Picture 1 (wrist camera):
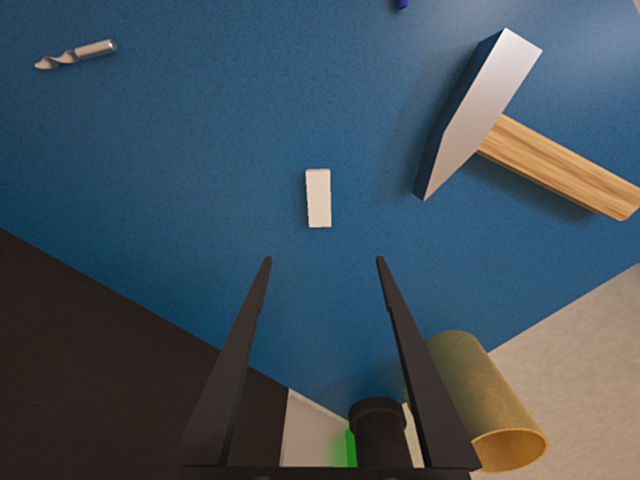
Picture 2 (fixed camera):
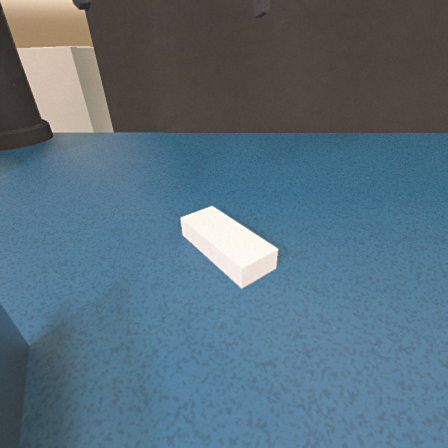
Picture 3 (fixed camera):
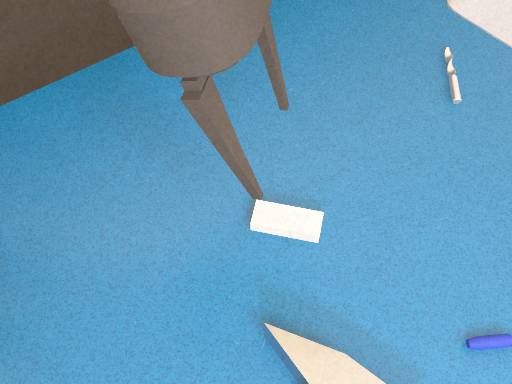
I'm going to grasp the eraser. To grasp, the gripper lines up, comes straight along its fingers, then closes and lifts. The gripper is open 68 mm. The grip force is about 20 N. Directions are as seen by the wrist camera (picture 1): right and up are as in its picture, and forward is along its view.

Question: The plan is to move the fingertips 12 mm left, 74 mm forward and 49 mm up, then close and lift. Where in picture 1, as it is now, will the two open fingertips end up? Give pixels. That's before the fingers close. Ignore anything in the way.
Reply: [274, 202] and [345, 201]

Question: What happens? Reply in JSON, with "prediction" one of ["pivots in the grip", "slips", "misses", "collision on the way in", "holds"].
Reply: {"prediction": "misses"}

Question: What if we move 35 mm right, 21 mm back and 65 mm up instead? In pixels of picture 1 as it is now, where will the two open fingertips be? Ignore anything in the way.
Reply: [326, 147] and [447, 146]

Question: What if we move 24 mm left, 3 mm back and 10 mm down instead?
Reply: [233, 274] and [339, 274]

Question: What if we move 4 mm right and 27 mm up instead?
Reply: [277, 217] and [381, 217]

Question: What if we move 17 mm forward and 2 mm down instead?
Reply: [276, 260] and [370, 259]
